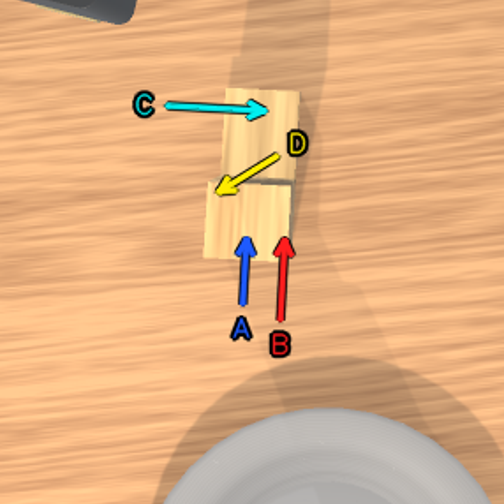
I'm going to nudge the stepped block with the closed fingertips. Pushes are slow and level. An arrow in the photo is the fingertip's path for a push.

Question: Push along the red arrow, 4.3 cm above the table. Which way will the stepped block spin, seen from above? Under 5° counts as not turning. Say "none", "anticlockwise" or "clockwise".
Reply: anticlockwise
